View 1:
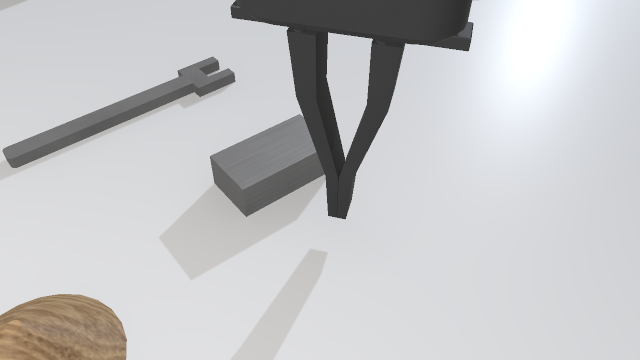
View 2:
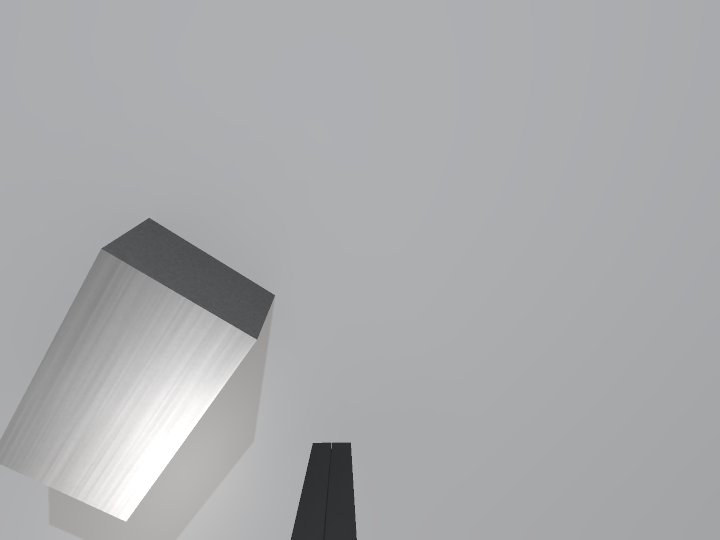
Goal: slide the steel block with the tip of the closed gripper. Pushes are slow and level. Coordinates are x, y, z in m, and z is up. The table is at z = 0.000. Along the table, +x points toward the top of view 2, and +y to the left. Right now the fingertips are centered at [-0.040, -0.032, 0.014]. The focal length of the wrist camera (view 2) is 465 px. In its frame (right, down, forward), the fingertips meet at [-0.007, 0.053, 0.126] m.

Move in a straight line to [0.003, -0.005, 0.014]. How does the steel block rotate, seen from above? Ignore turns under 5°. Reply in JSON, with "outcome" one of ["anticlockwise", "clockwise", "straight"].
{"outcome": "anticlockwise"}

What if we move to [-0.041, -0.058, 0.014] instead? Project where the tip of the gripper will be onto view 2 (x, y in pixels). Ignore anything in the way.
[431, 467]
